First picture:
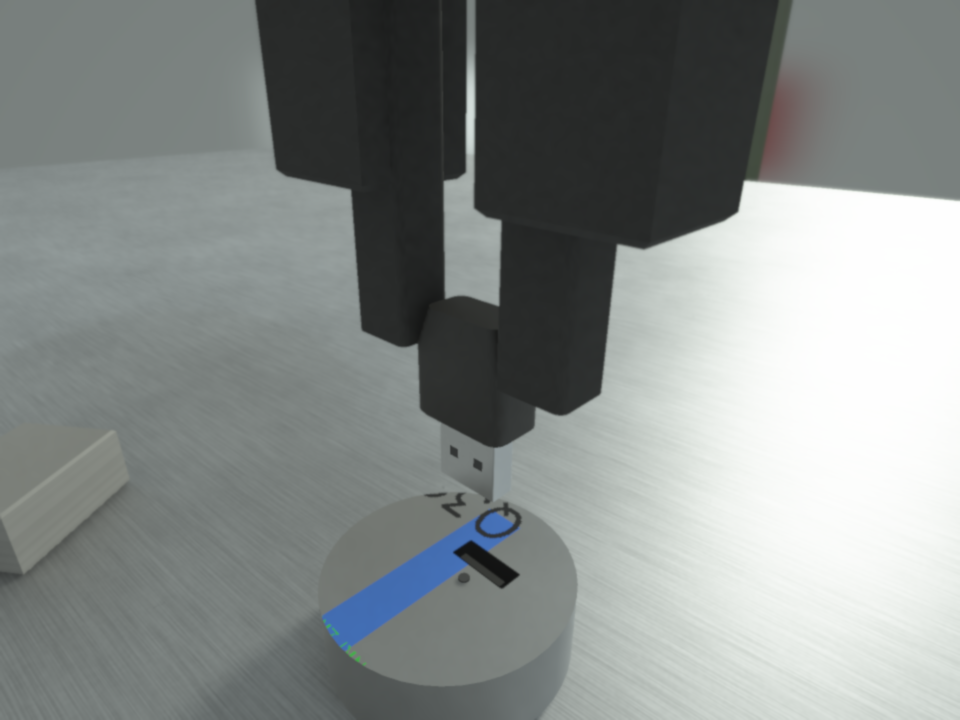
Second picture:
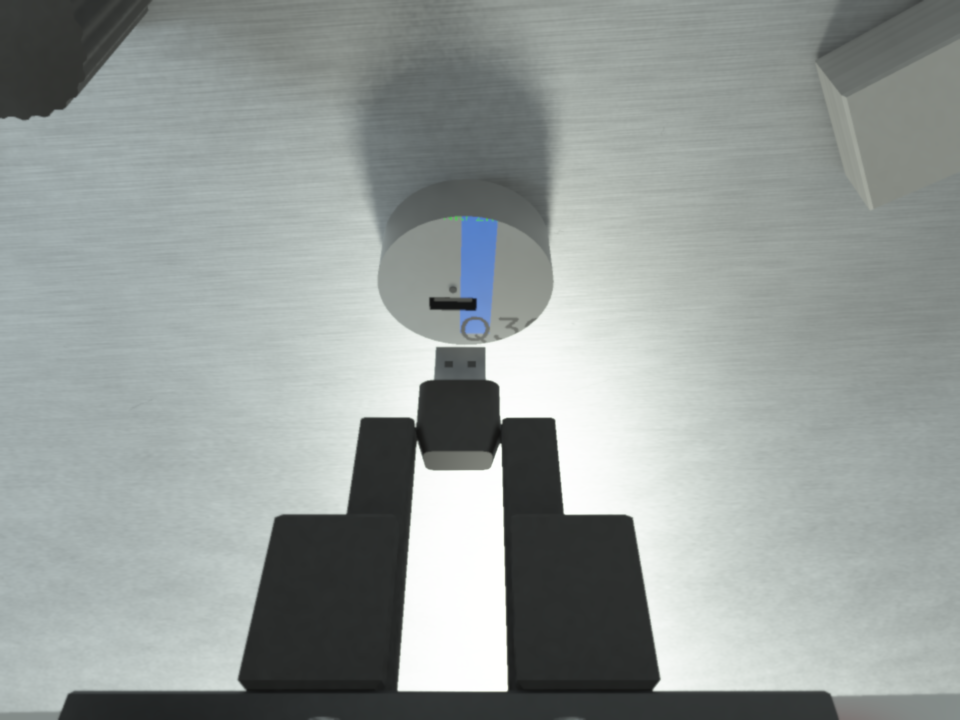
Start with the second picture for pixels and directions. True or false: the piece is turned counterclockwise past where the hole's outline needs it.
True
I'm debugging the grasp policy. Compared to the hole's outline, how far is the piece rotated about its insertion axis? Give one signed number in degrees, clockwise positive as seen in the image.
-2.1°
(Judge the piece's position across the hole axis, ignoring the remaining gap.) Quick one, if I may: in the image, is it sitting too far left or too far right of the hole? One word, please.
right
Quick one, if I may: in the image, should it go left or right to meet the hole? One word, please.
left
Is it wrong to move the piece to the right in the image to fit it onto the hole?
Yes
